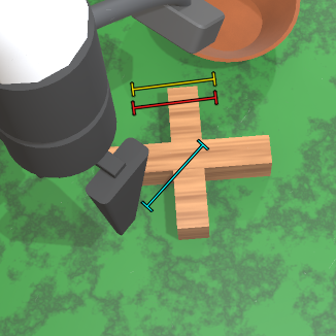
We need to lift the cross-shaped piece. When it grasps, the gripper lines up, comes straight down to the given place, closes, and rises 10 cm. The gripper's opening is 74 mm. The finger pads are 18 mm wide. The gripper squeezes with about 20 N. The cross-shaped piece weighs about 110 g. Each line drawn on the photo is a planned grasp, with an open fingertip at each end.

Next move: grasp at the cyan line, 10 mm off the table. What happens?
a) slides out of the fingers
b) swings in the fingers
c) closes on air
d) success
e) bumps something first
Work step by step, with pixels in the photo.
Open fingertips: (147, 206) and (202, 144)
Way in: a finger hits the cross-shaped piece at (200, 128).
Answer: e
